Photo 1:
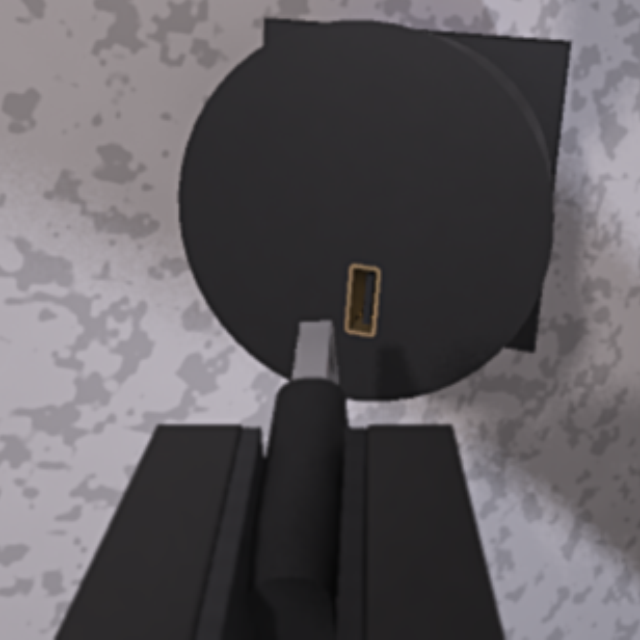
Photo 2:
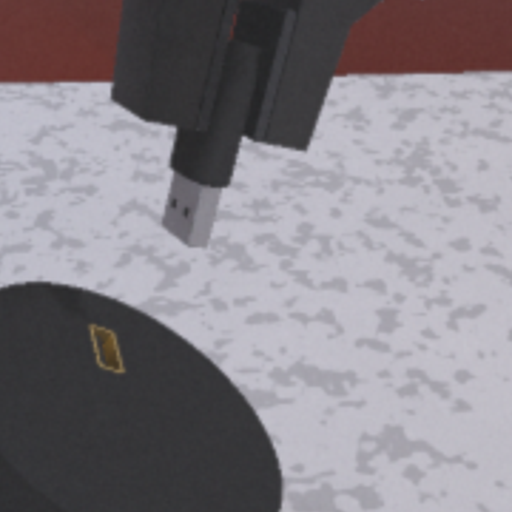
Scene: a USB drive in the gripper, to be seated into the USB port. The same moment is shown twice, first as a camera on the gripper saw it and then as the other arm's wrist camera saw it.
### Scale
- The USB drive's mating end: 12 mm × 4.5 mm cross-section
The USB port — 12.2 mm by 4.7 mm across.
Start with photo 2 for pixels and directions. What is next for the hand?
Swing the USB drive's rear end 20.3° right and 6.8° to the near side, pivoting on its leading end. Twist it 6.6° clockwise, as seen from its rear end. Shift the USB drive 3 mm to the far side. Then slide it straight in.
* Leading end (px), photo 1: (320, 355)
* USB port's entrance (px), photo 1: (362, 300)
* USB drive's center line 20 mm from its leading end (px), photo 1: (308, 469)
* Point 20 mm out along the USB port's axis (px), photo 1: (331, 340)
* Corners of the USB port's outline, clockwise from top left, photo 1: (352, 267), (377, 270), (372, 333), (347, 329)
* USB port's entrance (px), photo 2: (106, 348)
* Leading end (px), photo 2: (183, 237)
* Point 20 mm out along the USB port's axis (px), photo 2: (156, 276)
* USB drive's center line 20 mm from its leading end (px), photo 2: (208, 135)
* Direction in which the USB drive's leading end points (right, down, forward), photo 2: [-0.25, 0.92, 0.29]
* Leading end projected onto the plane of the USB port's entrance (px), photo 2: (101, 355)
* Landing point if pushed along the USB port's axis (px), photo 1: (372, 287)
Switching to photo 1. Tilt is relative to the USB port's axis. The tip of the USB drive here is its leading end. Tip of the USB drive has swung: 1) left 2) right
1
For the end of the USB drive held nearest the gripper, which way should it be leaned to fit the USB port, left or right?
left
